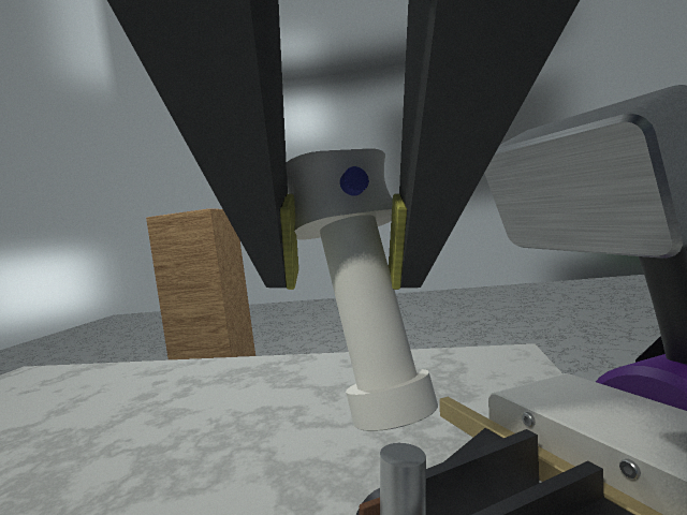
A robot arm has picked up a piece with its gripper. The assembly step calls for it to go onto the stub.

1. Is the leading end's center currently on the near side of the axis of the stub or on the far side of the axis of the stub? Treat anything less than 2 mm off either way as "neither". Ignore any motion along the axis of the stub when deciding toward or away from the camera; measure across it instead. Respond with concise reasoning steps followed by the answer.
Leading end at (395,414), stub at (402,454)
Gap along the axis ≈ 12.9 mm
Pushed straight on, it lands at (395,468)
Its miss has a component of 14.5 px to the near side
Scale that way ≈ 2.21 px/mm
Offset = 14.5 / 2.21 = 6.6 mm
Answer: near side
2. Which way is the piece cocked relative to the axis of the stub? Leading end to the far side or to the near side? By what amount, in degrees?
8 deg to the near side
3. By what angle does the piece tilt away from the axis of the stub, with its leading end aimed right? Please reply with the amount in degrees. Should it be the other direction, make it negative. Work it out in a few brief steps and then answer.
Leading end at (395,414)
50 mm back along its center line: (345,219)
If it were straight, that would be at (396,206)
The difference has a component of 52.2 px left
At about 3.99 px/mm, that's 52.2 / 3.99 = 13.1 mm
Its rear end leans asin(13.1 / 50) = 15° that way, so its leading end points right
Answer: 15
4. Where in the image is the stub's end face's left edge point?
(380,452)
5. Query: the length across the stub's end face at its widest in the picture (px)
46
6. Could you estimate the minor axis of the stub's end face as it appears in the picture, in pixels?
24
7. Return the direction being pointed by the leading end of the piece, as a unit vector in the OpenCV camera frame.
[0.24, 0.96, -0.16]
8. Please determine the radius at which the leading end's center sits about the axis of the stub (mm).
6.8
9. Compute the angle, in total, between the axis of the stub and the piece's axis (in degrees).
17
